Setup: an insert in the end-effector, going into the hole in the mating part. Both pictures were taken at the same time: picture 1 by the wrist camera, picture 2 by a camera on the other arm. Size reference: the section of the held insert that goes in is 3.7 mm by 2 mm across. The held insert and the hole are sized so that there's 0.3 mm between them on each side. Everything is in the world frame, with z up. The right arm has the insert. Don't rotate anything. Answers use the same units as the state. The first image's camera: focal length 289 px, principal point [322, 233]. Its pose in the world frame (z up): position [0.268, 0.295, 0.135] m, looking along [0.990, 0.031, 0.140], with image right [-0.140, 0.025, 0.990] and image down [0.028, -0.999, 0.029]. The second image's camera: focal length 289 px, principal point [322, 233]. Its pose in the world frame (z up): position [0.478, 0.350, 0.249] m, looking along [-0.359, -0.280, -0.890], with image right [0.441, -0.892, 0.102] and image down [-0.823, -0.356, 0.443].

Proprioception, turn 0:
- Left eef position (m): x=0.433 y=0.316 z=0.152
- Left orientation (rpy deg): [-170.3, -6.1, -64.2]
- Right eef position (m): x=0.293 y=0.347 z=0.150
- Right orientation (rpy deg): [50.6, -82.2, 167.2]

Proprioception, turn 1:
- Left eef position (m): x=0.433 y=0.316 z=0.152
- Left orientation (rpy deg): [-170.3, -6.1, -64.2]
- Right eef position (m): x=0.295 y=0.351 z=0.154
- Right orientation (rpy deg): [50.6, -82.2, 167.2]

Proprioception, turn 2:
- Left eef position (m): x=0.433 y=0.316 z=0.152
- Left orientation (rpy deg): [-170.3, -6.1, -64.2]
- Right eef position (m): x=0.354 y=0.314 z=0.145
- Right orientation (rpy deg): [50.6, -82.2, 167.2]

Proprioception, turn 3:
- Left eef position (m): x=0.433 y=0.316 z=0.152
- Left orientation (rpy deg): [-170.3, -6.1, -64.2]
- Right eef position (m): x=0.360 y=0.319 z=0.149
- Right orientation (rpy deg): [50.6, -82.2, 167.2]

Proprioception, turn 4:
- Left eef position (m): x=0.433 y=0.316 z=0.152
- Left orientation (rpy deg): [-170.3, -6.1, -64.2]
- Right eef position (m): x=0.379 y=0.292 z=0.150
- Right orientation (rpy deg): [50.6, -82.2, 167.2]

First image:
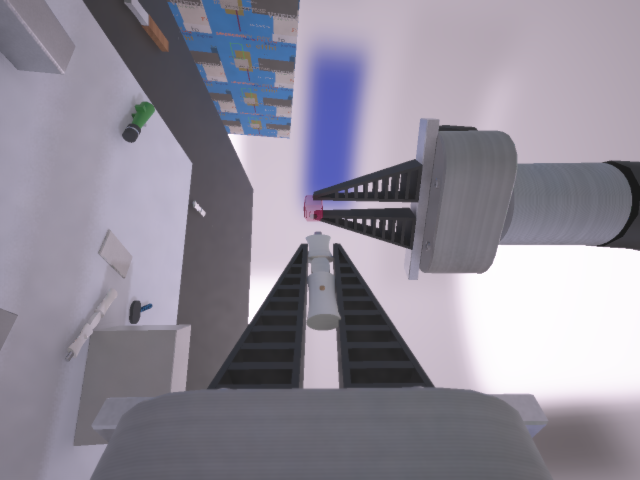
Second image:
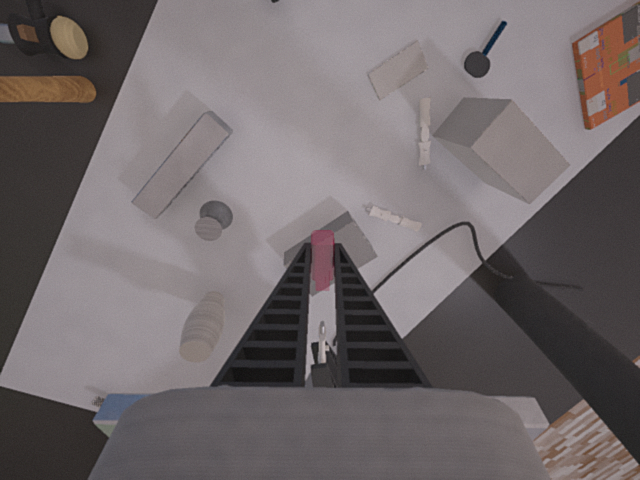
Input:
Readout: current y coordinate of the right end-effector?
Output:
0.292 m

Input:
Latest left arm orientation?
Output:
[-170.3, -6.1, -64.2]

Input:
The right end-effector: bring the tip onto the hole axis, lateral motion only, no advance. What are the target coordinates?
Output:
x=0.379 y=0.292 z=0.148

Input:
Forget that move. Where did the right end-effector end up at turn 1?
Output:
x=0.295 y=0.351 z=0.154
